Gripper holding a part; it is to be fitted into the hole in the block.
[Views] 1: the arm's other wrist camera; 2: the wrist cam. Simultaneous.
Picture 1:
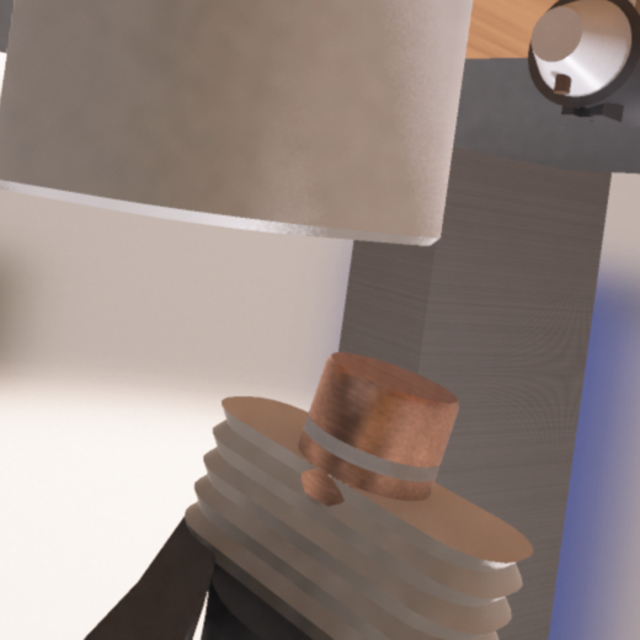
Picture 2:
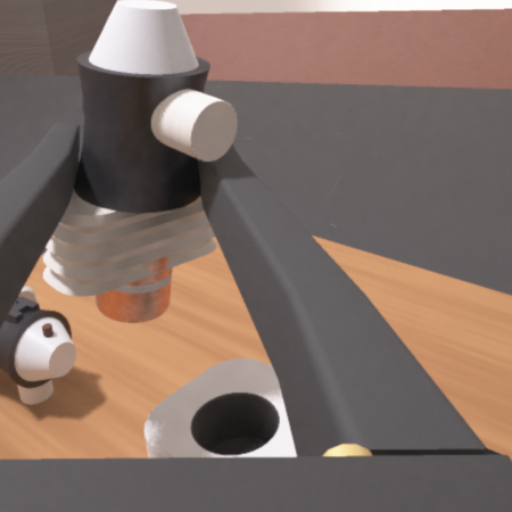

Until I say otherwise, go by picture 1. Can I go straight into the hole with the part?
No. Swing the part's back end 11° to the right, pivoting on its tip. Move the part 16.9 mm to the left and 22.3 mm nearer to the camera. Then push it straight in.
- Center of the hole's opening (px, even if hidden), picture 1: [240, 219]
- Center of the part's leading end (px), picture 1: [394, 376]
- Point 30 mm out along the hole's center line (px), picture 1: [192, 566]
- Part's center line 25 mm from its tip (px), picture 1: [324, 586]
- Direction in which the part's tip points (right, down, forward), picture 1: [0.32, -0.95, 0.00]
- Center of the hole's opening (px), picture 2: [235, 422]
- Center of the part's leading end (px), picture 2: [132, 303]
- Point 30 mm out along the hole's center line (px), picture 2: [217, 284]
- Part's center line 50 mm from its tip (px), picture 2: [143, 74]
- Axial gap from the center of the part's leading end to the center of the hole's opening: 15.9 mm
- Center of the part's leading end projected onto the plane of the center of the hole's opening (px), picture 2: [143, 367]
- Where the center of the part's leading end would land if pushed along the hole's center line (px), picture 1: [413, 236]
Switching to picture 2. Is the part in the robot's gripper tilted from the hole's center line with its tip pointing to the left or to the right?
Left
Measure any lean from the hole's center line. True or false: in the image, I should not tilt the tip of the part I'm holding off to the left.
True
